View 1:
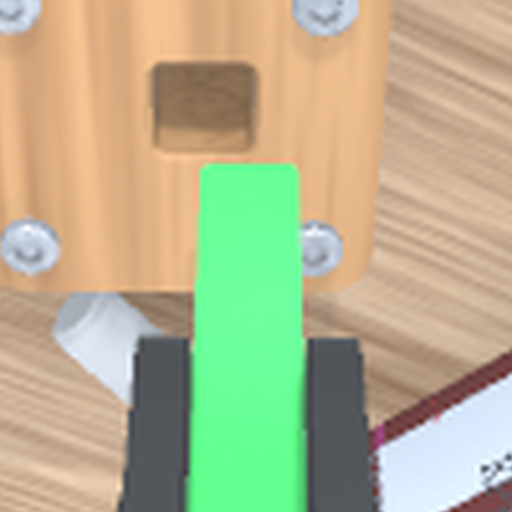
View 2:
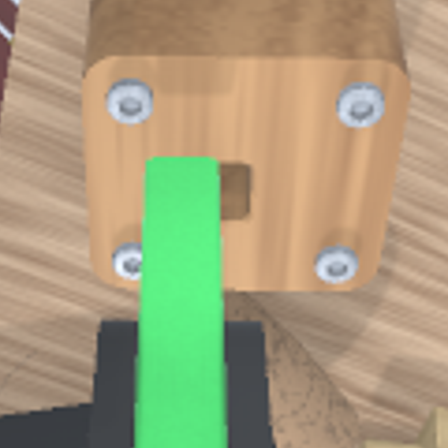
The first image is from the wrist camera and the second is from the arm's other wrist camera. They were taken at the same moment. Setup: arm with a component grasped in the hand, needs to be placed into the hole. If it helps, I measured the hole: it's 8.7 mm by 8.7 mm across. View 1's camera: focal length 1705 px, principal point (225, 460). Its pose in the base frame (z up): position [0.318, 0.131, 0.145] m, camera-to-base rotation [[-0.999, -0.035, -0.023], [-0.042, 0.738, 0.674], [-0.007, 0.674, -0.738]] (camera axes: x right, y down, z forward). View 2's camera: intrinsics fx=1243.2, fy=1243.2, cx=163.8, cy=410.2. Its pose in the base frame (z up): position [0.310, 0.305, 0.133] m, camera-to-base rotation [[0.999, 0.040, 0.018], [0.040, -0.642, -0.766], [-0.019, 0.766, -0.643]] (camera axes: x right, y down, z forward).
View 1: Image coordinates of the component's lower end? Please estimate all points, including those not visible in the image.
(249, 204)

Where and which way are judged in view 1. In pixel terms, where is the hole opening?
(203, 112)

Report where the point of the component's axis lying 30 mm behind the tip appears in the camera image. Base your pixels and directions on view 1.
(247, 458)

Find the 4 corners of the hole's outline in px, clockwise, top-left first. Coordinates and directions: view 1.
(151, 65), (255, 66), (253, 156), (153, 155)

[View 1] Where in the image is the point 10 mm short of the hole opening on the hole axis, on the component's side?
(201, 176)

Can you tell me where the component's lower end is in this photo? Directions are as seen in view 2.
(181, 188)

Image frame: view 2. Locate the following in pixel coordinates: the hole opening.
(214, 194)

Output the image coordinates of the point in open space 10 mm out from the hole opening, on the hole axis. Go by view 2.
(215, 251)

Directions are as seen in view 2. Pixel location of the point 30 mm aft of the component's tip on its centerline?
(180, 372)

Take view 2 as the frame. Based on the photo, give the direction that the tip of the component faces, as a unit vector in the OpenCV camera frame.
[0.01, -0.72, 0.69]

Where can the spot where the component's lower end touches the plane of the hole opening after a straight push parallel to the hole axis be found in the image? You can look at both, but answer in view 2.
(182, 156)

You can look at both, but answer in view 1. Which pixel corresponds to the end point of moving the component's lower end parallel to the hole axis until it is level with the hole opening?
(248, 167)

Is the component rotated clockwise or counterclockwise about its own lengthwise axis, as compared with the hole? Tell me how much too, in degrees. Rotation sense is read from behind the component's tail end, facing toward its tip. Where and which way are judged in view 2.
Counterclockwise, 1°

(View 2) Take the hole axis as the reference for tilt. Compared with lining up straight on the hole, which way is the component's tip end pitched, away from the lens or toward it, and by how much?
Away from the lens, 4°

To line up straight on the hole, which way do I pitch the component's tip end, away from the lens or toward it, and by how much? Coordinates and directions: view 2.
Toward the lens, 4°

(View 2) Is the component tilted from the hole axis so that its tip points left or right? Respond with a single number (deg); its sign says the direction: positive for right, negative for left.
0

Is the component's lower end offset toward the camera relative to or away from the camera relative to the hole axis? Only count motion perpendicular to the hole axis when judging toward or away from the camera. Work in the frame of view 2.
Toward

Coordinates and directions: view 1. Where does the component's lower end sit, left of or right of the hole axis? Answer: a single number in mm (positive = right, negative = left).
4.0
